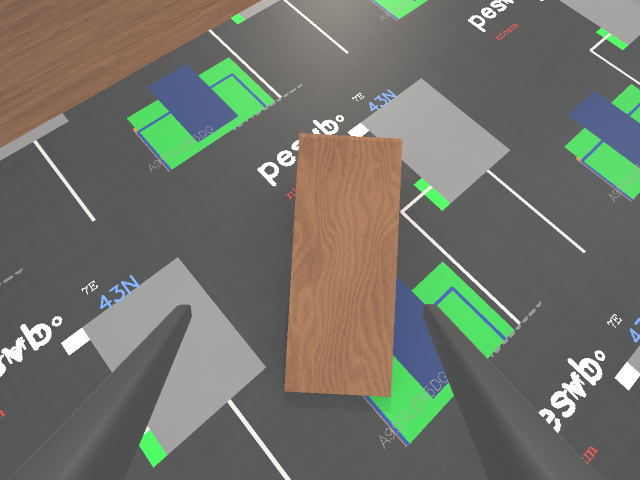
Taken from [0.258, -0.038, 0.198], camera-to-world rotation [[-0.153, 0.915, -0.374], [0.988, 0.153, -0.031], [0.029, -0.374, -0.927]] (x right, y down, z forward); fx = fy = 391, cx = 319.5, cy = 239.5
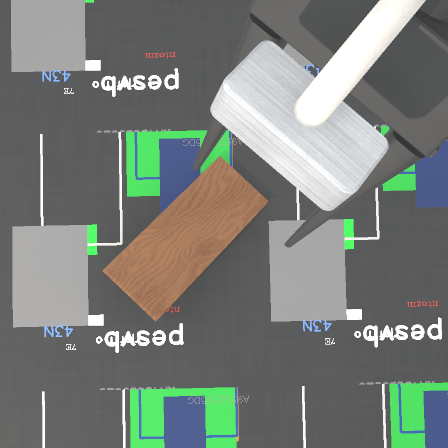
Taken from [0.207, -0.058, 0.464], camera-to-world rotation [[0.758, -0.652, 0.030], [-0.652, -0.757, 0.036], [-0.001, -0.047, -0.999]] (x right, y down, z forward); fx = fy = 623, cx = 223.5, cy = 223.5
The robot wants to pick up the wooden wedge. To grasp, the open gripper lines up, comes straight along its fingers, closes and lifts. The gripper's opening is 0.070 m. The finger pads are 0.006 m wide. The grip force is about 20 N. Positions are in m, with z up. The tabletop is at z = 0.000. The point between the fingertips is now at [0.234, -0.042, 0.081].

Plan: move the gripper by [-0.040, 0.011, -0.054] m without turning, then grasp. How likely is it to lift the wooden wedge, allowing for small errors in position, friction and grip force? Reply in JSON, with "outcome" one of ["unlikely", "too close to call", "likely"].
{"outcome": "unlikely"}

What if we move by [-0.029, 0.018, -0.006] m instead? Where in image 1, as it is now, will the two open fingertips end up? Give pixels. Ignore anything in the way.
[273, 240] and [475, 240]

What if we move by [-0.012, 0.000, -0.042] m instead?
[227, 304] and [396, 304]

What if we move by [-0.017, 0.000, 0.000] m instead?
[206, 259] and [426, 259]

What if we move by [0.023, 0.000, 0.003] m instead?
[164, 393] and [421, 391]

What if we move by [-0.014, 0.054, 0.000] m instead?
[374, 292] and [596, 292]

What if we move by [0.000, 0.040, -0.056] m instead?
[319, 352] and [480, 351]

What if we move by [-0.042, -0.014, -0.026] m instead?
[203, 216] and [376, 217]
